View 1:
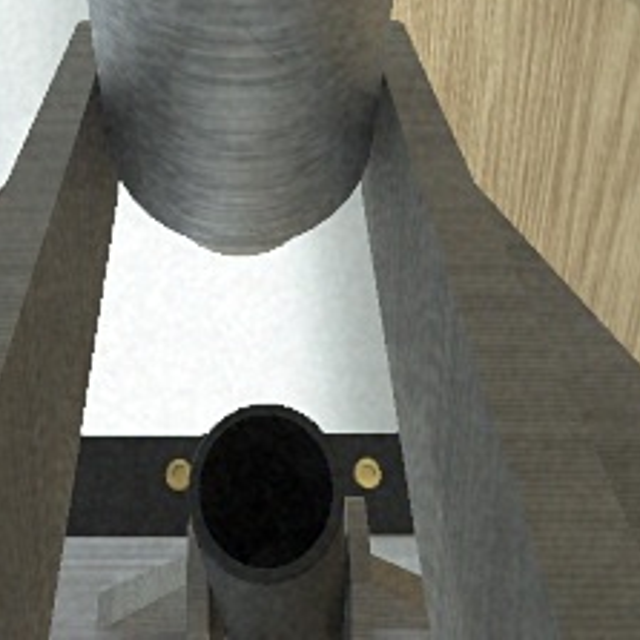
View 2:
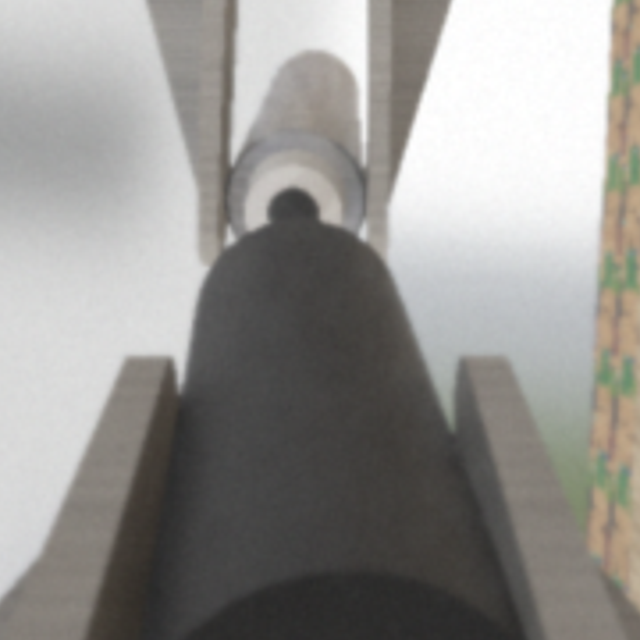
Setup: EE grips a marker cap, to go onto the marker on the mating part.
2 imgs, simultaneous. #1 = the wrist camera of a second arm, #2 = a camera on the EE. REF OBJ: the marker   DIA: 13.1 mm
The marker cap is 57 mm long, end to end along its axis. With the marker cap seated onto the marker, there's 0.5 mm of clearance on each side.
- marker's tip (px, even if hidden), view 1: (240, 212)
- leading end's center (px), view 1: (265, 487)
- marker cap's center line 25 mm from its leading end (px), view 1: (275, 556)
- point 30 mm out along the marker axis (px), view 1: (240, 370)
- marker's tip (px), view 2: (291, 223)
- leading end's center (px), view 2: (298, 320)
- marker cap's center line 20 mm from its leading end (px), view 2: (307, 414)
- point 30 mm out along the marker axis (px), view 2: (278, 294)
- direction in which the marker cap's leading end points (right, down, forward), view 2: [-0.06, -0.06, 1.00]
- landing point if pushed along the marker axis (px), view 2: (314, 191)
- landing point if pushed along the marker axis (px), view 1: (275, 260)

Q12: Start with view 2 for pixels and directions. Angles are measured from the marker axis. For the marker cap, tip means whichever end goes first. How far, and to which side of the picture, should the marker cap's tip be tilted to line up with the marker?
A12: 4° to the right

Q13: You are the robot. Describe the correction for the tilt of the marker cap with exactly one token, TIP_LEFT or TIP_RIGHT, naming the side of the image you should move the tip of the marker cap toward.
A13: TIP_RIGHT

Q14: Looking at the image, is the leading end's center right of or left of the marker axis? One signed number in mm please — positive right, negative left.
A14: 2.7

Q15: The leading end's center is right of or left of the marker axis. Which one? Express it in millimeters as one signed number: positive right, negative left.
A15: 2.7

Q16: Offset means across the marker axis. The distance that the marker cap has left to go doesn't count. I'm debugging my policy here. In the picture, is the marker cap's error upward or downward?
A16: Upward

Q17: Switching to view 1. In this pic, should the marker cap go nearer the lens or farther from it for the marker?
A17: Farther

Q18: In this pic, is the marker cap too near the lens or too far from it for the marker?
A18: Too near
